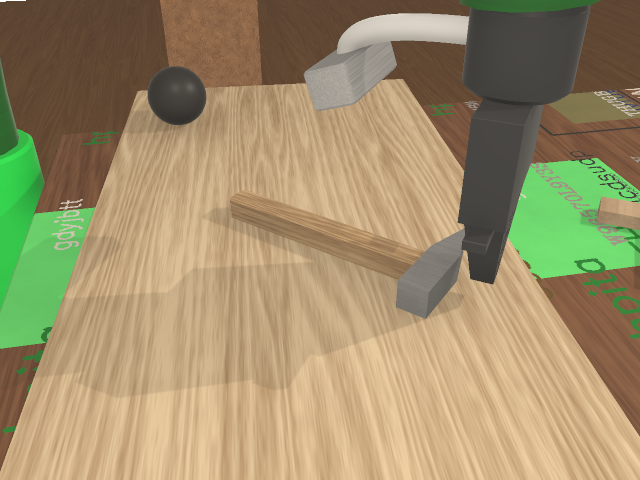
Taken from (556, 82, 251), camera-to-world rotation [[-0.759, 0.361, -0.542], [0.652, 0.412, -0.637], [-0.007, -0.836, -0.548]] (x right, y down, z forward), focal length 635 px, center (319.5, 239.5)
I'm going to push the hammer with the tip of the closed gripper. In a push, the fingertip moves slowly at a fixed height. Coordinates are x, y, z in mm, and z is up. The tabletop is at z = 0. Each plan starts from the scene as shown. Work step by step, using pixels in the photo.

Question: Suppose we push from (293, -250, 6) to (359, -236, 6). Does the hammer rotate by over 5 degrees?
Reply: Center of mass: (420, 268)
Path: (300, 205) to (239, 244)
Looking along the push, its line passes 118 mm right of the center of mass.
Pushing on the right turns it counterclockwise.
Answer: Yes.

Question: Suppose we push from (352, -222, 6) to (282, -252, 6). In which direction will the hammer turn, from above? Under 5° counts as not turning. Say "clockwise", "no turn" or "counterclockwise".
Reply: Center of mass: (420, 268)
Path: (259, 247) to (309, 199)
Looking along the push, its line passes 109 mm left of the center of mass.
Pushing on the left turns it clockwise.
Answer: clockwise

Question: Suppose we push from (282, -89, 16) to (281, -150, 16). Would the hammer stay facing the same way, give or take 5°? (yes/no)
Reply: Center of mass: (420, 268)
Path: (480, 284) to (408, 242)
Looking along the push, its line passes 9 mm right of the center of mass.
Pushing on the right turns it counterclockwise.
Answer: no

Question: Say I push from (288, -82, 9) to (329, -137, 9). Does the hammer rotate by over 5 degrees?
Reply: Center of mass: (420, 268)
Path: (481, 303) to (370, 288)
Looking along the push, its line passes 27 mm left of the center of mass.
Pushing on the left turns it clockwise.
Answer: Yes.

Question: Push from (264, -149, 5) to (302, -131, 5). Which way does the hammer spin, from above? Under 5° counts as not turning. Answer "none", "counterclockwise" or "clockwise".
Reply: Center of mass: (420, 268)
Path: (425, 247) to (406, 280)
Looking along the push, its line passes 6 mm right of the center of mass.
Pushing on the right turns it counterclockwise.
Answer: counterclockwise
